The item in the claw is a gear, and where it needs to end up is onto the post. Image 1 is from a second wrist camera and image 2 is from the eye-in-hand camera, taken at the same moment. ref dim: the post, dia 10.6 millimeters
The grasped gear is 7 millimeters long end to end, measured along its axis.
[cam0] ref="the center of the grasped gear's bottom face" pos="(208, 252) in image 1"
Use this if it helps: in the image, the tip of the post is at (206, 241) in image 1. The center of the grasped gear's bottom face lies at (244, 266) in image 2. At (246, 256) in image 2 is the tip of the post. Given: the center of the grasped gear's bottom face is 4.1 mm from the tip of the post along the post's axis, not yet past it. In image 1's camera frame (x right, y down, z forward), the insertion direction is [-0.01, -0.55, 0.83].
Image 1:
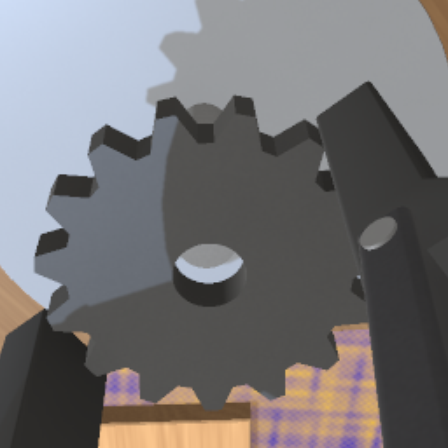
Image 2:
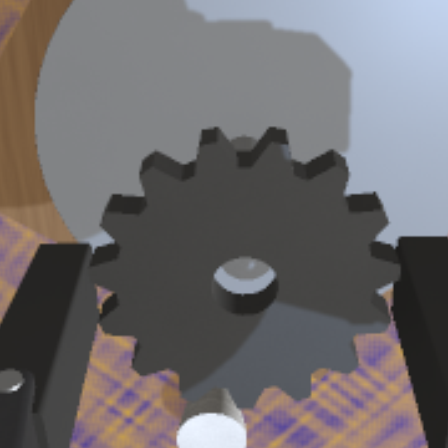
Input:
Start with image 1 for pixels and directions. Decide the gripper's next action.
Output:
It's lined up and straight, so guide it straight on.
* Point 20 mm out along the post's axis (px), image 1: (207, 306)
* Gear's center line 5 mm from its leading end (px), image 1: (209, 268)
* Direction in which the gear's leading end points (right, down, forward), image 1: [-0.01, -0.55, 0.83]
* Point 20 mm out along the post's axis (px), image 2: (247, 312)
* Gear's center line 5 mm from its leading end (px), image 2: (244, 280)
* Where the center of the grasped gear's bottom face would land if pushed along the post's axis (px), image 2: (244, 256)
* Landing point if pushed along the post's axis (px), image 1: (208, 240)
